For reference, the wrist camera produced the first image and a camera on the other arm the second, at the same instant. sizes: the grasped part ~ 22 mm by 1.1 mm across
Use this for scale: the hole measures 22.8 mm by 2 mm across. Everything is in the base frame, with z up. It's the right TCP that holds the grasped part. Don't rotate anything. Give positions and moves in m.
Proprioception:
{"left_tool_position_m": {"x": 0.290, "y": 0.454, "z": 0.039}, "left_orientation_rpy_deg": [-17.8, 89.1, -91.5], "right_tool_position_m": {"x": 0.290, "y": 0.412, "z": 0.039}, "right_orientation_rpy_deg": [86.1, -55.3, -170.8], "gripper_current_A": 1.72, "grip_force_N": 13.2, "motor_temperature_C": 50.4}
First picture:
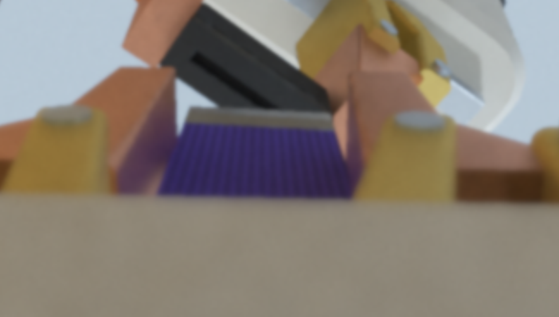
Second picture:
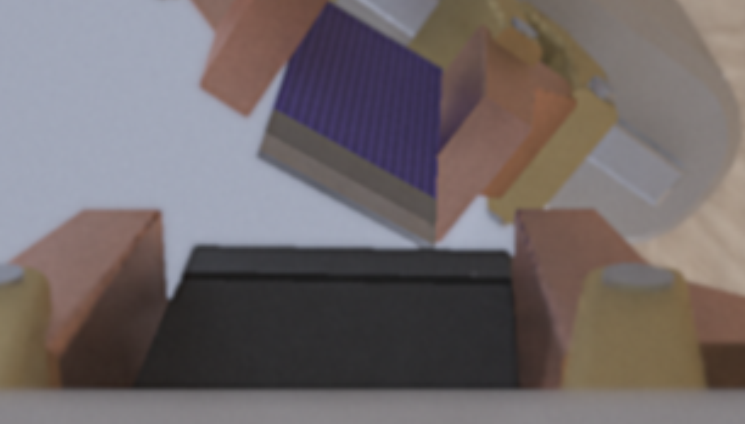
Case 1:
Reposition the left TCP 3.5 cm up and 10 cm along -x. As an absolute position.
{"x": 0.190, "y": 0.454, "z": 0.074}
